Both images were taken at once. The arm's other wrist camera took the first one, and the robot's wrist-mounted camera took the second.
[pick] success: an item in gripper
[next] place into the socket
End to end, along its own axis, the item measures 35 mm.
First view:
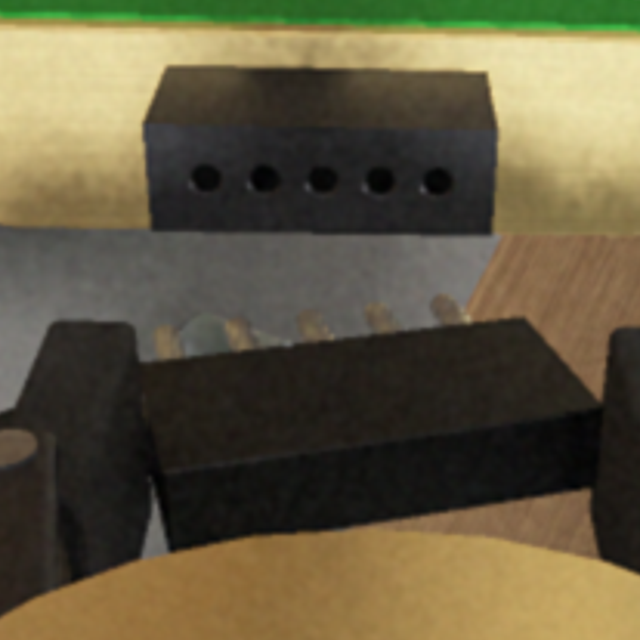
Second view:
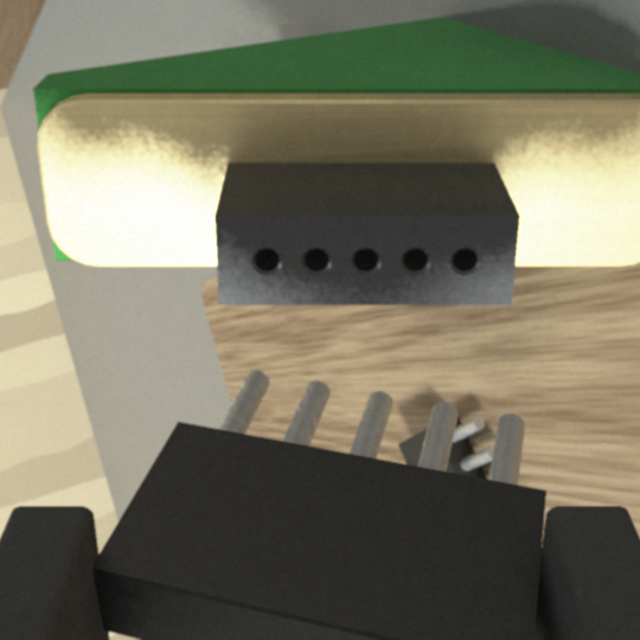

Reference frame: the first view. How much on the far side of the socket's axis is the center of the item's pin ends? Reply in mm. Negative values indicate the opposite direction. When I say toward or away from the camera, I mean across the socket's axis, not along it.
-0.1
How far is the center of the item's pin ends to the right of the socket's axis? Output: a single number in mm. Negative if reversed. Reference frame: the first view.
0.0
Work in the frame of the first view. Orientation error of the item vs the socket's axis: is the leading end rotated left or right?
Left
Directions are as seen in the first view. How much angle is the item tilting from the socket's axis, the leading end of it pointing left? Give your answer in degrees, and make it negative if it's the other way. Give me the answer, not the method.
+15
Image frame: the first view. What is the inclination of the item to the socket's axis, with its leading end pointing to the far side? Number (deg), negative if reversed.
+7
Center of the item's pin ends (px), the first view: (308, 321)
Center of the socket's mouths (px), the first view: (322, 181)
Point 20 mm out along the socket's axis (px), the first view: (315, 248)
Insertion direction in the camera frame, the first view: [-0.04, -0.52, 0.86]
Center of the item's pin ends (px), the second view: (380, 401)
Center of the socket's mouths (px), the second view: (366, 261)
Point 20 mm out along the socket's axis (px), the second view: (372, 325)
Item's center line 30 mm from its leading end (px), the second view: (314, 601)
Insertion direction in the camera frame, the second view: [0.00, -0.41, 0.91]
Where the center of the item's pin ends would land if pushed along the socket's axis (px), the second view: (366, 261)
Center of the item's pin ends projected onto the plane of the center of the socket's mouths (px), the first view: (321, 181)
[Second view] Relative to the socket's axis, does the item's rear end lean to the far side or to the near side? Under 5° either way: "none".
none
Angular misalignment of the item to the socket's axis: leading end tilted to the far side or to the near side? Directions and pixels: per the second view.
Near side
